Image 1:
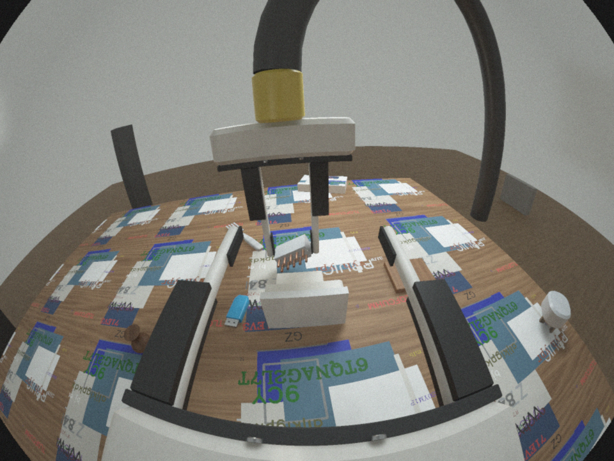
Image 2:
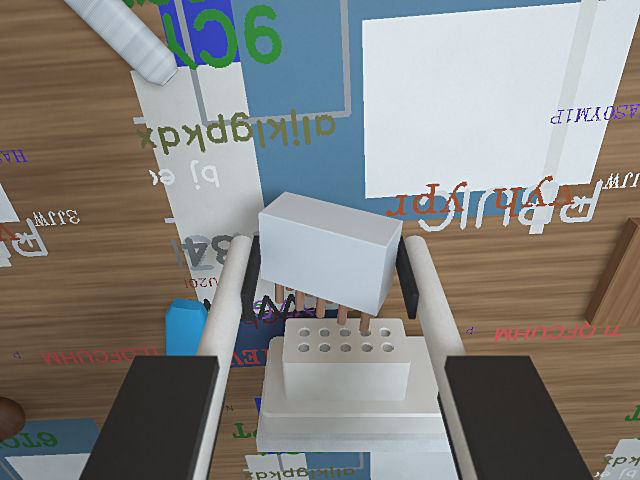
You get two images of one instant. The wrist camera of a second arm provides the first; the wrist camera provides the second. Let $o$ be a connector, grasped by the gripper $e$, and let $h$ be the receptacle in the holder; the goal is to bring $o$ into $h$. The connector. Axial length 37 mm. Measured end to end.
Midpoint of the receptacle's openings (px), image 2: (345, 339)
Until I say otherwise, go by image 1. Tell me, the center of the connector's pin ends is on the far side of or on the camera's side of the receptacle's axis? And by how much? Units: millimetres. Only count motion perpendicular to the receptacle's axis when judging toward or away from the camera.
4.8 mm to the camera's side
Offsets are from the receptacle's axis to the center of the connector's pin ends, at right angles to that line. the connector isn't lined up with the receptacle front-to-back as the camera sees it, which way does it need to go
back, away from the camera
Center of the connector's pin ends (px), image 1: (292, 264)
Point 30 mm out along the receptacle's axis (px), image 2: (348, 278)
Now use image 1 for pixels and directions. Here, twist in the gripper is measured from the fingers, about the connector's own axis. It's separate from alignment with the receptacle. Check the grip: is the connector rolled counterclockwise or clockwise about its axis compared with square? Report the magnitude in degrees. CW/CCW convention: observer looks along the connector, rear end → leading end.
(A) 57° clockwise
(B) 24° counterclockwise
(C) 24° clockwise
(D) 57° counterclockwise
C
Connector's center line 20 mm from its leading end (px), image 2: (327, 261)
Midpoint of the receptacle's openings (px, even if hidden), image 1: (300, 280)
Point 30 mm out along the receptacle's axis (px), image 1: (299, 262)
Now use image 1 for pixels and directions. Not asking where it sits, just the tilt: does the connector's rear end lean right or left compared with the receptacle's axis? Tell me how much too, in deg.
2° right
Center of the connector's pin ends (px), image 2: (324, 307)
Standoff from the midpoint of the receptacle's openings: 21.2 mm
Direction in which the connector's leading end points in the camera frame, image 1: [0.00, 0.52, -0.85]
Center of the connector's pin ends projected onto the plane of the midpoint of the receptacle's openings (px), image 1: (291, 277)
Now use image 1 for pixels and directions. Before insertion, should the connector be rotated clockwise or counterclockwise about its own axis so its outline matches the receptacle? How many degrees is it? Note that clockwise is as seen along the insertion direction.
24° counterclockwise
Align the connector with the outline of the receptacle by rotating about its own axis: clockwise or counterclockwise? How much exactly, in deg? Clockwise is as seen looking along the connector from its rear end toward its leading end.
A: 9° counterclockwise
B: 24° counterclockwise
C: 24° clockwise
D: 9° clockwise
B
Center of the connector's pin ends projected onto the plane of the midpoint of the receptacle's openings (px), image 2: (324, 350)
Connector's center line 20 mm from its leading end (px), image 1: (292, 253)
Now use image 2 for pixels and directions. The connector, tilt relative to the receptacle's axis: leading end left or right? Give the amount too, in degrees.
2° left
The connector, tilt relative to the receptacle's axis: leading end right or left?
Left
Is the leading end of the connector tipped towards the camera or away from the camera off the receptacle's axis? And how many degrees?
0°
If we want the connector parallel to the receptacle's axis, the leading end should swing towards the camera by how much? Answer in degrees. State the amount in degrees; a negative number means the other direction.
0
